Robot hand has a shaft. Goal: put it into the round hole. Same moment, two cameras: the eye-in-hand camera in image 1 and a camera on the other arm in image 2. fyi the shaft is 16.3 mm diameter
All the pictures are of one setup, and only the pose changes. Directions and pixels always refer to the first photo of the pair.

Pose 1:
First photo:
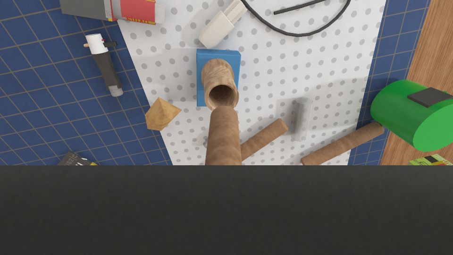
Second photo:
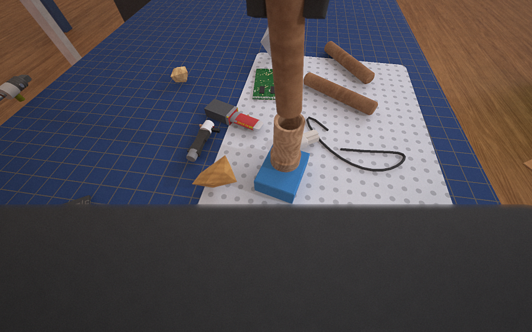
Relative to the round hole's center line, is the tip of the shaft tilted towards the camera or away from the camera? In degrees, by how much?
Towards, 2°
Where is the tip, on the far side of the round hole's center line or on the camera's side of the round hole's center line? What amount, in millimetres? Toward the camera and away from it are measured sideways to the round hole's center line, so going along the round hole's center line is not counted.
Far side, 6.0 mm
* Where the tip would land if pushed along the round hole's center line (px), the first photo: (222,106)
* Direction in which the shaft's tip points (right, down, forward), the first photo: [0.00, -0.57, 0.82]

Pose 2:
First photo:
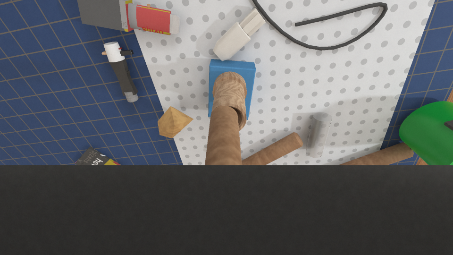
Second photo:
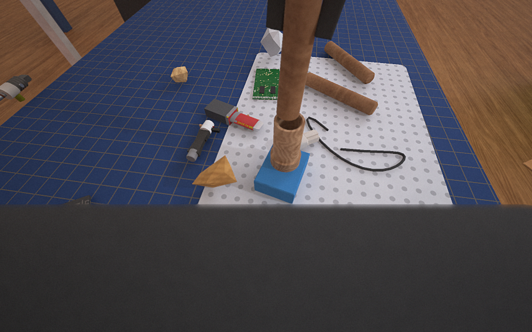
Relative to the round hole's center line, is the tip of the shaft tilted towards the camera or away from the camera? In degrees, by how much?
0°
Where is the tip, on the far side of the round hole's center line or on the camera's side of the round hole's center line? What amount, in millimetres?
Camera's side, 3.3 mm
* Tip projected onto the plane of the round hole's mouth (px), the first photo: (224,114)
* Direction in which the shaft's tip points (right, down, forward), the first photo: [0.00, -0.57, 0.82]

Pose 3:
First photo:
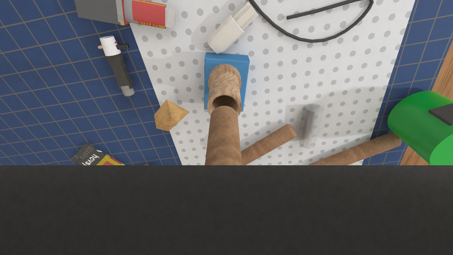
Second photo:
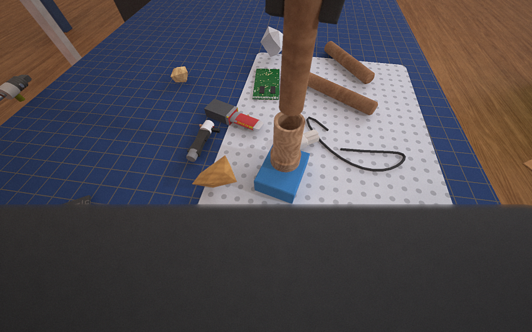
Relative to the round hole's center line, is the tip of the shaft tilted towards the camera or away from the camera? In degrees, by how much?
0°
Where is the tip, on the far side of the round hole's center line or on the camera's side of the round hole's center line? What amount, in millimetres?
0.0 mm
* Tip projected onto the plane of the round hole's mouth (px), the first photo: (224,107)
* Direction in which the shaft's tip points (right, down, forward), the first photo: [0.00, -0.57, 0.82]

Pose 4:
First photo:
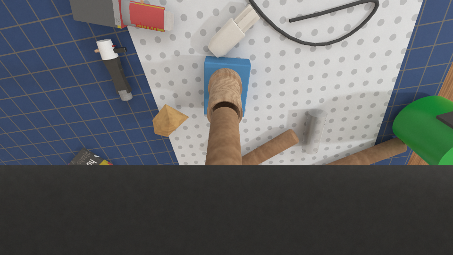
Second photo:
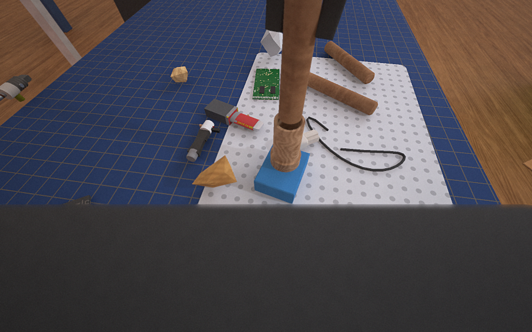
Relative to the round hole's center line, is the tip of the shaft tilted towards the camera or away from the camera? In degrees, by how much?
0°
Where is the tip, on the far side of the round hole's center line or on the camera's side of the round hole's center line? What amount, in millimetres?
Far side, 0.3 mm
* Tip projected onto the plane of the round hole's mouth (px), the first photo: (224,114)
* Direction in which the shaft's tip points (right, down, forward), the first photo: [0.00, -0.56, 0.83]

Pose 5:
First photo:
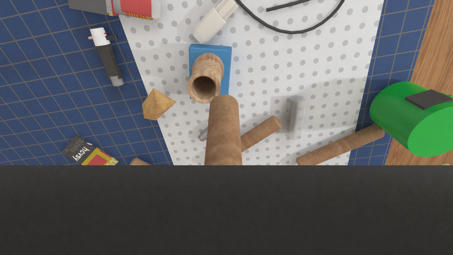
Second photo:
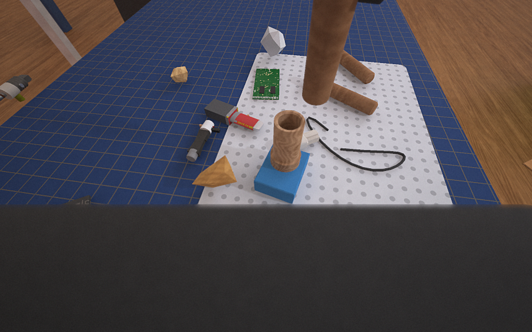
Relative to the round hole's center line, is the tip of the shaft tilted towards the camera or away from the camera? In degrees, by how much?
Towards, 12°
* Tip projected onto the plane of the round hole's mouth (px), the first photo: (224,88)
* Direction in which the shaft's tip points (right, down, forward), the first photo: [0.00, -0.70, 0.72]
